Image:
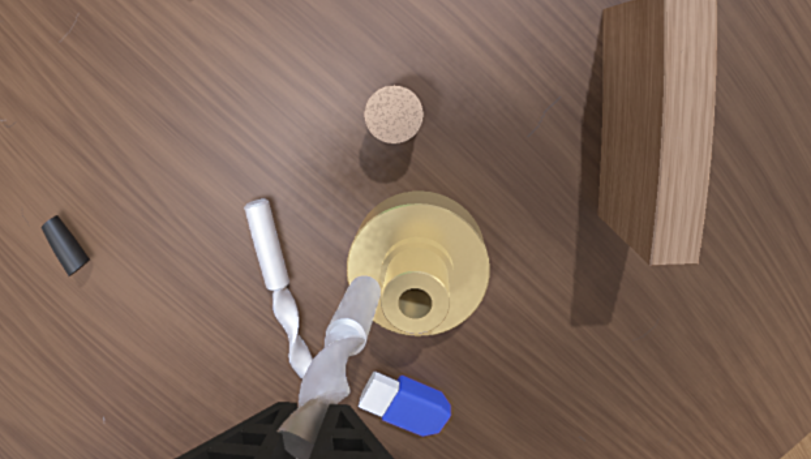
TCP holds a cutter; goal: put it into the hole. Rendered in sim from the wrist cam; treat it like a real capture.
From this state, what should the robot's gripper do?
Tilt the cutter's tail end 5° away from the viewer, pivoting on its leading end. Shift the cutter 15.6 mm to the right and 2.5 mm away from the viewer. Then guide it straight in.
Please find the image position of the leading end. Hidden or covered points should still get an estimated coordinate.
[365, 290]
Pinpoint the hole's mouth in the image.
[415, 303]
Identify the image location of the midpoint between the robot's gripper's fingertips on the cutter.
[315, 417]
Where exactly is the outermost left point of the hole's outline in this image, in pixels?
[398, 300]
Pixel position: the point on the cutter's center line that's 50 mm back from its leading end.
[333, 368]
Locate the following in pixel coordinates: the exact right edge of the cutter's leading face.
[377, 292]
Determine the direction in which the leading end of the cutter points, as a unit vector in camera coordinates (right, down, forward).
[0.01, -0.28, 0.96]
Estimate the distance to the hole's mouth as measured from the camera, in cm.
15.7 cm
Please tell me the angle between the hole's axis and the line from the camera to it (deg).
26°
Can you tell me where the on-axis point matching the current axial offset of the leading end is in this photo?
[414, 306]
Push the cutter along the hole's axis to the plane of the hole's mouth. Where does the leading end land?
[366, 287]
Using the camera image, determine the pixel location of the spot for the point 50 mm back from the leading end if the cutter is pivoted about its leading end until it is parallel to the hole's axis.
[337, 387]
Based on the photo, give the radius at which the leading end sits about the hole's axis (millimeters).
15.8 mm
